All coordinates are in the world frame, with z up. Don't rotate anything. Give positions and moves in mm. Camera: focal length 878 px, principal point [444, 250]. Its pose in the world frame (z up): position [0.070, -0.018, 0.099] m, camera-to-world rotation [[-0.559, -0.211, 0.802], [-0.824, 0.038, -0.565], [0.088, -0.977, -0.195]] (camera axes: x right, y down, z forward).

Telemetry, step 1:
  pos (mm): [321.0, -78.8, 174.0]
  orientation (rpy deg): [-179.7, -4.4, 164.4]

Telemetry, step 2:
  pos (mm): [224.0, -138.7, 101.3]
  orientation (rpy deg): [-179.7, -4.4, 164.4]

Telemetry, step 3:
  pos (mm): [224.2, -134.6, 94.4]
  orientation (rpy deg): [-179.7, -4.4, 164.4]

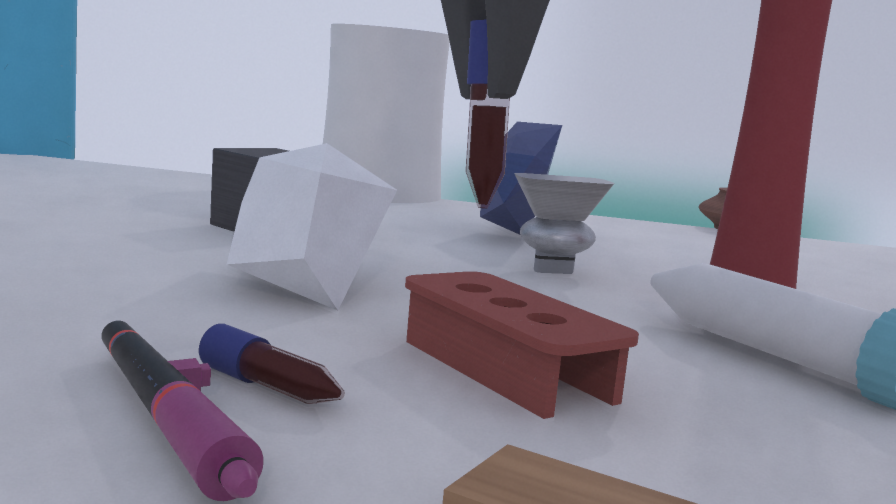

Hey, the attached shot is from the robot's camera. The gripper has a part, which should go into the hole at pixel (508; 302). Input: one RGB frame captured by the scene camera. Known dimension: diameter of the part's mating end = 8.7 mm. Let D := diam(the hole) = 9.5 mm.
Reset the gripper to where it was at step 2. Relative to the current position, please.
[-0.2, -4.1, 6.9]

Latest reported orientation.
[-179.7, -4.4, 164.4]
